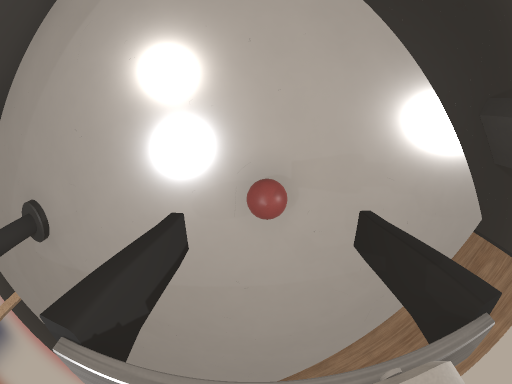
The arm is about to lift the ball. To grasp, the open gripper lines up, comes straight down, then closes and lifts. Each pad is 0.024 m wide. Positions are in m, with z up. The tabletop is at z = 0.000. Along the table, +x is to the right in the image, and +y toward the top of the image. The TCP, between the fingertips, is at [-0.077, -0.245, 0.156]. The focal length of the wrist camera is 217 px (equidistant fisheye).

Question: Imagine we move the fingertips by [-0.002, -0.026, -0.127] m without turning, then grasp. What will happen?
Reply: It's held firmly, and lifts cleanly.

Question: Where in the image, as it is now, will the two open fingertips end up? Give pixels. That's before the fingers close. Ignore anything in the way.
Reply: [219, 202] and [305, 202]

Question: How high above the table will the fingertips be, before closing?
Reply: 0.029 m

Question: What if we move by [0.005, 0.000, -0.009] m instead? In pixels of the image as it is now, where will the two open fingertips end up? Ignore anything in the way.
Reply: [197, 225] and [356, 223]

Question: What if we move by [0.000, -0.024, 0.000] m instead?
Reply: [191, 265] and [349, 262]
